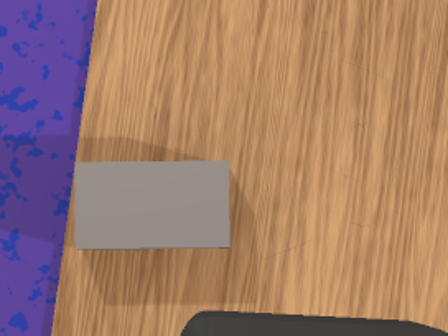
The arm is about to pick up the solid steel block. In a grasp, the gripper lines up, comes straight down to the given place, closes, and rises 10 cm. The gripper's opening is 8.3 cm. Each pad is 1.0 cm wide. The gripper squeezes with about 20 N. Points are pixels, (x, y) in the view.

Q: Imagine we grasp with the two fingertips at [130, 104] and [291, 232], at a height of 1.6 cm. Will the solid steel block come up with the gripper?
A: No
